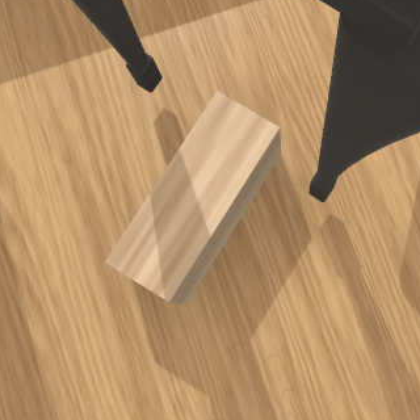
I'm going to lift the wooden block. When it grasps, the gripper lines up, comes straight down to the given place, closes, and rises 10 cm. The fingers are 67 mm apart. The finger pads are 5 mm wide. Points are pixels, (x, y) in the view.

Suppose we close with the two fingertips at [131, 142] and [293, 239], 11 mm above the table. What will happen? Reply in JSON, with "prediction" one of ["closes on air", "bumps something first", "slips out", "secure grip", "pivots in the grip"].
{"prediction": "secure grip"}
